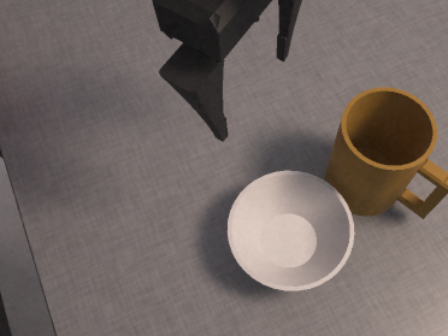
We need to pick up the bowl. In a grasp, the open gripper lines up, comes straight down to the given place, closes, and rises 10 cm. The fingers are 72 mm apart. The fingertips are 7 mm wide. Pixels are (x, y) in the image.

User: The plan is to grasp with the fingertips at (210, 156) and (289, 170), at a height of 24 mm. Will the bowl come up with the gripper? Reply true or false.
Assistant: false
